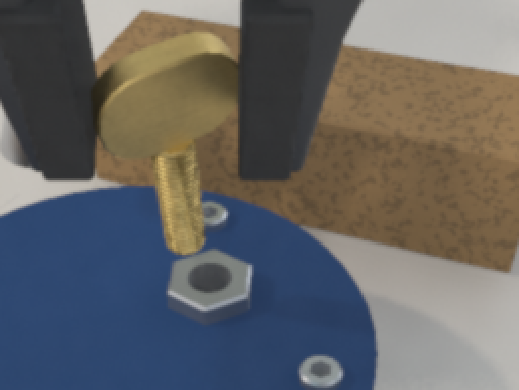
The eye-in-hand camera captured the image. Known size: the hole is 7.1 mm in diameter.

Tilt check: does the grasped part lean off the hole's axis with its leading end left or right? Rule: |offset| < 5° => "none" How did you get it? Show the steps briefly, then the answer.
Leading end at (185, 239)
30 mm back along its center line: (164, 83)
If it were straight, that would be at (171, 40)
The difference has a component of 8.5 px left
At about 8.48 px/mm, that's 8.5 / 8.48 = 1.0 mm
Its upper end leans asin(1.0 / 30) = 2° that way, so its leading end points right
Answer: none

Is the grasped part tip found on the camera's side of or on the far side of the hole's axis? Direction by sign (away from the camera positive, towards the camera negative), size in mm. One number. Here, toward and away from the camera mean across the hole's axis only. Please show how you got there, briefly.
Leading end at (185, 239), hole at (209, 277)
Gap along the axis ≈ 9.5 mm
Pushed straight in, it lands at (188, 288)
Its miss has a component of 9.4 px towards the camera
Scale that way ≈ 4.32 px/mm
Offset = 9.4 / 4.32 = 2.2 mm
Answer: -2.2

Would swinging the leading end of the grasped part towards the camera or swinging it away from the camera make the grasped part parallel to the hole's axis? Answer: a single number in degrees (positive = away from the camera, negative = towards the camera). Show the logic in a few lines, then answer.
If it were straight, the grasped part would be seen about 51° from end-on
It's seen about 36° from end-on
Its upper end leans 51 - 36 = 15° towards the camera, so its leading end points away from the camera
Answer: -15

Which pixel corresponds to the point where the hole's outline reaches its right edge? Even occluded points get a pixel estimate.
(232, 276)

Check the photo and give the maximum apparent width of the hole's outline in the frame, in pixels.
45 px

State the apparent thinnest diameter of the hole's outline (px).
30 px

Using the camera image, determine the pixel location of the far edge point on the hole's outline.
(208, 262)

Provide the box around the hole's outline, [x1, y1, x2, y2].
[187, 262, 232, 292]

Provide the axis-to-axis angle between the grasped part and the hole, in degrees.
15°
